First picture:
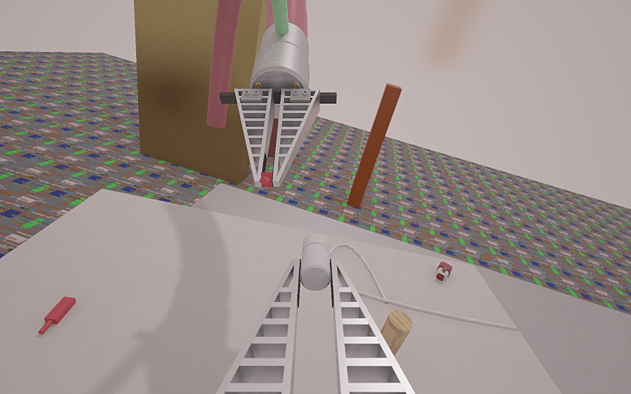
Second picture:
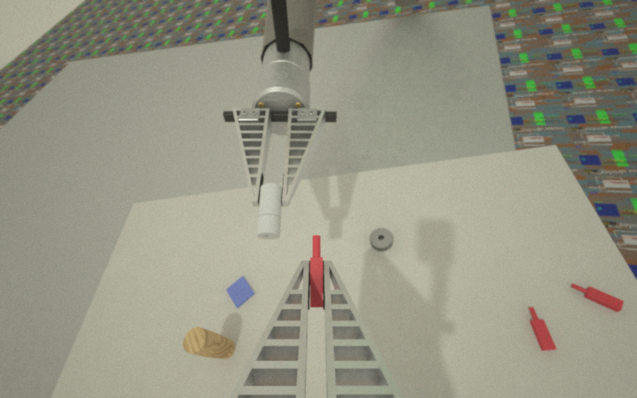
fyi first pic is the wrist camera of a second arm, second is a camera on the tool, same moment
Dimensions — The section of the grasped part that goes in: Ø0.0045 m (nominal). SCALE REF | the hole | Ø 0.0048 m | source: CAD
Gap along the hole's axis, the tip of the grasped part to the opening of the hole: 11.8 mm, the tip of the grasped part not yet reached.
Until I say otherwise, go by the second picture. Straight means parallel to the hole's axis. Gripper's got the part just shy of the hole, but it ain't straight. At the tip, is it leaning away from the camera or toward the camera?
Toward
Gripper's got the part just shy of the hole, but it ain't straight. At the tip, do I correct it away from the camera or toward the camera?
Away
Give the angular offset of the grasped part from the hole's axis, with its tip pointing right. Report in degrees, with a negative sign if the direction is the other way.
-1
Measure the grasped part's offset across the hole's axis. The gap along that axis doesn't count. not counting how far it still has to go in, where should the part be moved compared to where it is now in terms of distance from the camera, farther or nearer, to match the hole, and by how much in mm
farther, 43 mm
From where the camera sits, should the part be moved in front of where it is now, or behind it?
behind
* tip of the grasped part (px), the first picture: (263, 180)
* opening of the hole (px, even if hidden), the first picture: (315, 244)
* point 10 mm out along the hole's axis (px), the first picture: (315, 237)
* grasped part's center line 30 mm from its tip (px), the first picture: (270, 178)
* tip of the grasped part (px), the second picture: (316, 235)
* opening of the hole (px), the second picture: (268, 236)
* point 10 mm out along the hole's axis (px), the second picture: (267, 250)
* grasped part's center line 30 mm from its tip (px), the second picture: (316, 290)
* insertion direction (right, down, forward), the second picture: [0.00, -0.91, 0.41]
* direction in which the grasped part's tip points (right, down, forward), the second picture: [0.00, -0.98, 0.20]
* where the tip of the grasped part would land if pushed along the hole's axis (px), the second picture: (316, 216)
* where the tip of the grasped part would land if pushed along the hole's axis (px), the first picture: (259, 185)
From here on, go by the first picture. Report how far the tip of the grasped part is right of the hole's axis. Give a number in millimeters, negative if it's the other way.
-42
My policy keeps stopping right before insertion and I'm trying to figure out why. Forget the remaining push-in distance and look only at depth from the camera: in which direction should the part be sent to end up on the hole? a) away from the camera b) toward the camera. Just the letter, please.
a
